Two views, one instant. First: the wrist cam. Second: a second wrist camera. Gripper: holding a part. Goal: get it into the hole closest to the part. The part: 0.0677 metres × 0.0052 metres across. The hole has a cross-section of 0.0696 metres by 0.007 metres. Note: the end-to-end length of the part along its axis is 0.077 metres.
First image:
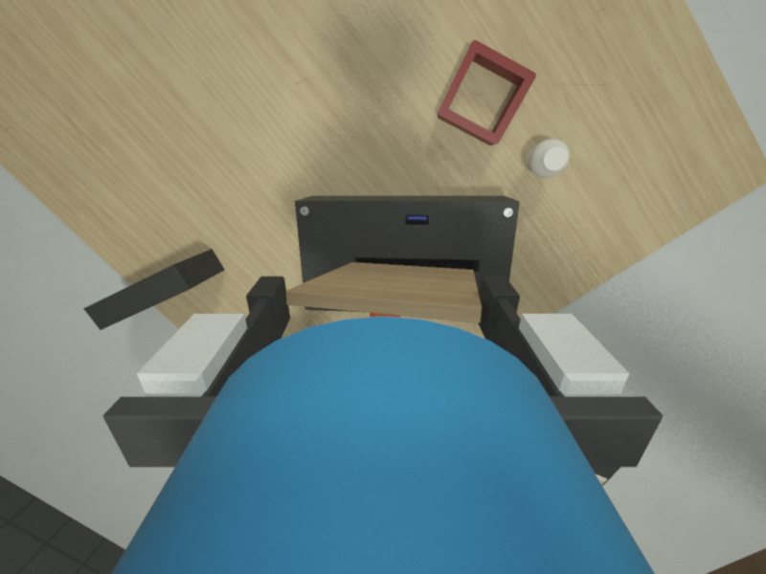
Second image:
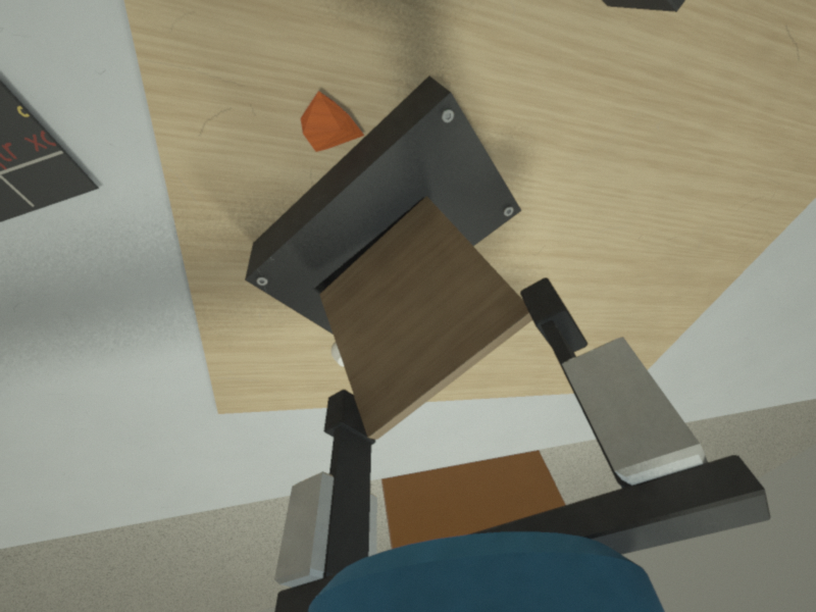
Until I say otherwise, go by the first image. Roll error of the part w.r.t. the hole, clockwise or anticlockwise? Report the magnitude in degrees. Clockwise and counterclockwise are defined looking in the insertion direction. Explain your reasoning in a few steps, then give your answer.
Across its leading end, its midline runs from (351, 266) to (472, 274)
Matched to the hole, that would run from (351, 267) to (472, 273)
So it's rolled about 1° clockwise
Final answer: 1° clockwise
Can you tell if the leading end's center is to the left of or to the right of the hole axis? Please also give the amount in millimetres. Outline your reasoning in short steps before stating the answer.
Leading end at (409, 270), hole at (415, 265)
Gap along the axis ≈ 4.6 mm
Pushed straight in, it lands at (410, 268)
Its miss has a component of 5.5 px to the left
Scale that way ≈ 1.76 px/mm
Offset = 5.5 / 1.76 = 3.1 mm
Final answer: 3.1 mm left
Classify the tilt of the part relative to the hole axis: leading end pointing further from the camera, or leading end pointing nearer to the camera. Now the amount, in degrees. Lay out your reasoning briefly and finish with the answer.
Leading end at (409, 270)
50 mm back along its center line: (392, 289)
If it were straight, that would be at (406, 306)
The difference has a component of 15.2 px nearer to the camera
At about 2.22 px/mm, that's 15.2 / 2.22 = 6.8 mm
Its rear end leans asin(6.8 / 50) = 8° that way, so its leading end points further from the camera
Final answer: 8° further
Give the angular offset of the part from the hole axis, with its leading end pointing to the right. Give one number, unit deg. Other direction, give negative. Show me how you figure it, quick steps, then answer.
Leading end at (409, 270)
50 mm back along its center line: (392, 289)
If it were straight, that would be at (406, 306)
The difference has a component of 15.2 px to the left
At about 2.4 px/mm, that's 15.2 / 2.4 = 6.3 mm
Its rear end leans asin(6.3 / 50) = 7° that way, so its leading end points to the right
Final answer: 7
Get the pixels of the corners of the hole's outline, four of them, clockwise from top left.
(355, 258), (479, 260), (477, 272), (355, 270)
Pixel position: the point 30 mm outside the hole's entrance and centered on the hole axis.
(415, 283)
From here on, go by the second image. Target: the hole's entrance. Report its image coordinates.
(370, 250)
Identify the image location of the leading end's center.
(374, 250)
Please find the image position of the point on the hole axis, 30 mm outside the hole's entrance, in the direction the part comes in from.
(379, 290)
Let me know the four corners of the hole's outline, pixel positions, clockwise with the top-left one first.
(314, 288), (423, 198), (432, 209), (324, 296)
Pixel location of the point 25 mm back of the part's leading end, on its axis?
(393, 282)
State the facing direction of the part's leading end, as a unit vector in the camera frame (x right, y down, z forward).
[-0.38, -0.65, 0.66]
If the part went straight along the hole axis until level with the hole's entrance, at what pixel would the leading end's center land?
(373, 244)
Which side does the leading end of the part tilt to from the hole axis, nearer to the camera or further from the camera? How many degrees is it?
3° nearer
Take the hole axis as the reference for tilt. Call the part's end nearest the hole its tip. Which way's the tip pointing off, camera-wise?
Toward the camera.
